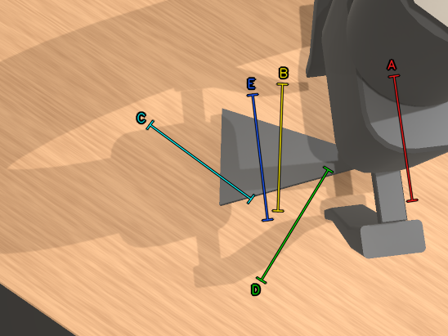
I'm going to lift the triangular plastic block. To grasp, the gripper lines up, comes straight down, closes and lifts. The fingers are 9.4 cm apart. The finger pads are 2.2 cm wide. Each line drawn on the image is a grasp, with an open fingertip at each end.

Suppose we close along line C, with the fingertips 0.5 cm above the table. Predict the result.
A finger hits the triangular plastic block on the way in.
